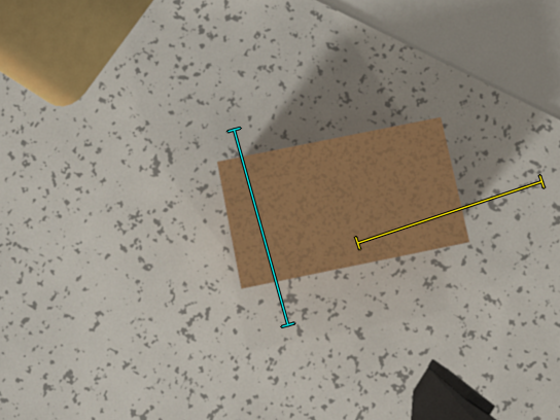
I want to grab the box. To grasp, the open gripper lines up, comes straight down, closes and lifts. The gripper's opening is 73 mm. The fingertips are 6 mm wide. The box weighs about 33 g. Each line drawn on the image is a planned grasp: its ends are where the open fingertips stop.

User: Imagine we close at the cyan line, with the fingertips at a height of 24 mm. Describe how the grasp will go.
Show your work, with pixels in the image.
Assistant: Open fingertips: [234, 129] and [288, 325]
Way in: clear.
The fingers overlap it by 15 mm from their tips.
Width at the pads: 43 mm
Once gripped, the pads press on it head-on.
Weight: about 33 g
Center of mass: [338, 205], 30 mm horizontally from the middle of where it's gripped
The pads can hold that.
Answer: It's held firmly, and lifts cleanly.
